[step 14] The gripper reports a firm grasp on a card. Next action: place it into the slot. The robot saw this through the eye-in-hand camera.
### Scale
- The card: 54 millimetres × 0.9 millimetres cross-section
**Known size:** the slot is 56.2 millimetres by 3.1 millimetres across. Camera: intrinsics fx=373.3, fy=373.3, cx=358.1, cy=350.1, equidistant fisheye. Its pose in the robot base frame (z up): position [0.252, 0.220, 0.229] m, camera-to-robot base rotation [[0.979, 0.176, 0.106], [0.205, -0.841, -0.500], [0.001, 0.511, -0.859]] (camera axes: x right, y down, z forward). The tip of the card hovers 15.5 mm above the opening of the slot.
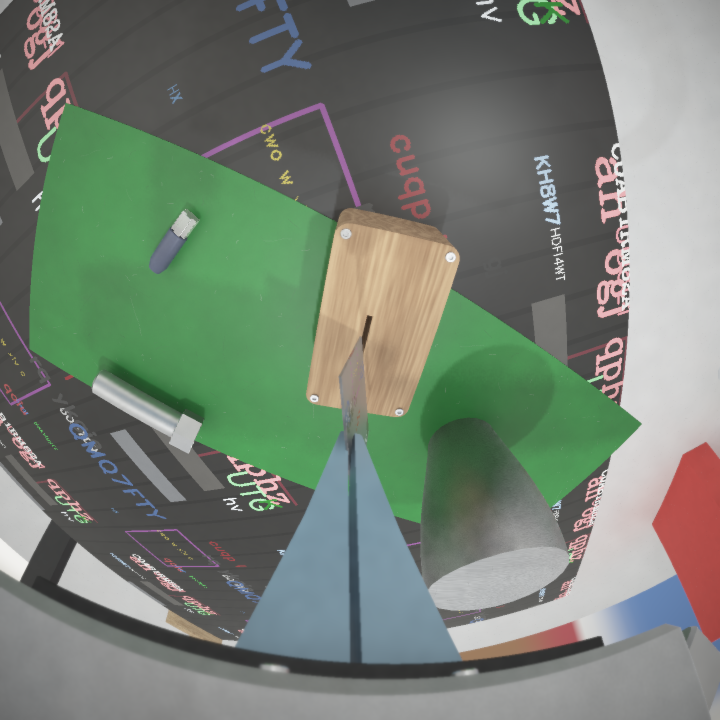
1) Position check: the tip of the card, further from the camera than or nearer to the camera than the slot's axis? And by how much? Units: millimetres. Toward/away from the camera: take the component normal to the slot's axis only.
6 mm further
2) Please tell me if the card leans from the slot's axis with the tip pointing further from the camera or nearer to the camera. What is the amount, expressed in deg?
20° further
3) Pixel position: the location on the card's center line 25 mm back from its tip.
(361, 398)
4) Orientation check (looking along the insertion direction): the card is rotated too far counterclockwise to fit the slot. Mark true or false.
True
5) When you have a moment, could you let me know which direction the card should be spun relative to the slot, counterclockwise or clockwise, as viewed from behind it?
Clockwise
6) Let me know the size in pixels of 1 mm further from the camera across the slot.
1.5
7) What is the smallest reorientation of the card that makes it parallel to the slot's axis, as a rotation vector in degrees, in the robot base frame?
[19, 9, 0]
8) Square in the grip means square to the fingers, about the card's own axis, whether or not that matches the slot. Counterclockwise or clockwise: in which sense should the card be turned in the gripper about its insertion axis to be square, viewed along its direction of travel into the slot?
Clockwise
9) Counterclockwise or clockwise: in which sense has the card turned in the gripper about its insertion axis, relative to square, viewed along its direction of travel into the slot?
Counterclockwise
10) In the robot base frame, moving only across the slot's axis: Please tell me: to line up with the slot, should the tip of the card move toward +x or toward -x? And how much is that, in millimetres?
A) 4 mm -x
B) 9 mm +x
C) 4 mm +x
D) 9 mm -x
A
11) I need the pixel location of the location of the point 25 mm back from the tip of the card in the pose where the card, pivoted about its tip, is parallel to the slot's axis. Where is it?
(365, 414)
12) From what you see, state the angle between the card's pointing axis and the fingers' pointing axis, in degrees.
21
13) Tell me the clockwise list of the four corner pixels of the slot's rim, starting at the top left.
(367, 315), (372, 316), (352, 398), (347, 397)
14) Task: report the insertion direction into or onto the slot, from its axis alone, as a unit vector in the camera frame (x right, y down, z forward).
[0.00, -0.51, 0.86]
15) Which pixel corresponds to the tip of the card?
(364, 384)
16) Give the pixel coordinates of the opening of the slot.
(359, 359)
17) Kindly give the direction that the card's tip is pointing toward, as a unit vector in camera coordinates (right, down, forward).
[0.08, -0.18, 0.98]
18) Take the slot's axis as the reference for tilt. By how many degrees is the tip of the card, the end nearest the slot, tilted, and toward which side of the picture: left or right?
4° to the right
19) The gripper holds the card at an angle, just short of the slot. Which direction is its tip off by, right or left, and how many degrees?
Right, 4 degrees
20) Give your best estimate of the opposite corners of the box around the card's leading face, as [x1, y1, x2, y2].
[360, 338, 368, 428]
